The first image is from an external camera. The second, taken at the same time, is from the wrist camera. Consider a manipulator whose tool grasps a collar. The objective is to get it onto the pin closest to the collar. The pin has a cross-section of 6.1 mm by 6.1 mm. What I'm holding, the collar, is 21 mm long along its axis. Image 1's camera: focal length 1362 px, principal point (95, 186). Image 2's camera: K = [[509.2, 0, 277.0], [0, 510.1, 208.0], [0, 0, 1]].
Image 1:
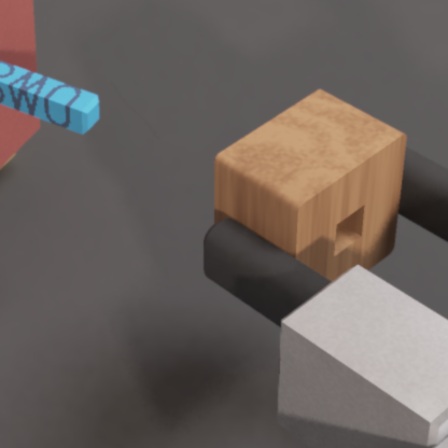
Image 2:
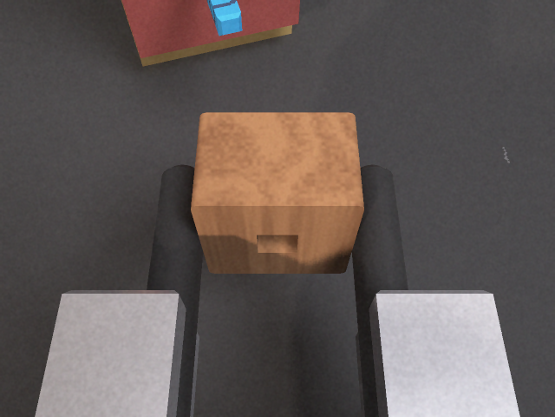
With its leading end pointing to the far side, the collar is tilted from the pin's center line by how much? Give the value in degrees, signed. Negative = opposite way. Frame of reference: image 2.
6
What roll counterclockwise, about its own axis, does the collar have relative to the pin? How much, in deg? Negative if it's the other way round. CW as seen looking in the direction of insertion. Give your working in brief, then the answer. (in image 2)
Across its leading end, its midline runs from (208, 157) to (346, 157)
Matched to the pin, that would run from (208, 157) to (346, 157)
So it's rolled about 0°
=> 0
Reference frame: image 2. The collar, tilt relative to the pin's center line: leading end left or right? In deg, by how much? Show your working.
Leading end at (277, 157)
20 mm back along its center line: (277, 240)
If it were straight, that would be at (306, 239)
The difference has a component of 28.1 px left
At about 5.06 px/mm, that's 28.1 / 5.06 = 5.6 mm
Its back end leans asin(5.6 / 20) = 16° that way, so its leading end points right
=> right, 16 deg
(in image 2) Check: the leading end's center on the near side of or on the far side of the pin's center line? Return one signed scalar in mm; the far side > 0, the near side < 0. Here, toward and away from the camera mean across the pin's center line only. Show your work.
Image 2: leading end at (277, 157), pin at (230, 26)
Image 1: leading end at (267, 181), pin at (93, 116)
Let g be the gap along the axis, d the offset away from image 2's camera, and s the offset to the right in image 2
s ≈ -0.1 mm
In image 2 it looks 28.1 mm out along the axis: 0.7 g + 0.71 d = 28.1
In image 1 it looks 36.3 mm out along the axis: 0.91 g + 0.34 d + 0.24 s = 36.3
Solving: g = 39.8 mm, d = 0.4 mm
=> 0.4
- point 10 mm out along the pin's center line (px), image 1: (135, 131)
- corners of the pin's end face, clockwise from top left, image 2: (221, 21), (238, 17), (239, 31), (222, 35)
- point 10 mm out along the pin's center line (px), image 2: (241, 55)
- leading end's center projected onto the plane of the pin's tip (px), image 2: (230, 27)
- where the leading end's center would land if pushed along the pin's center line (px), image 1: (93, 117)
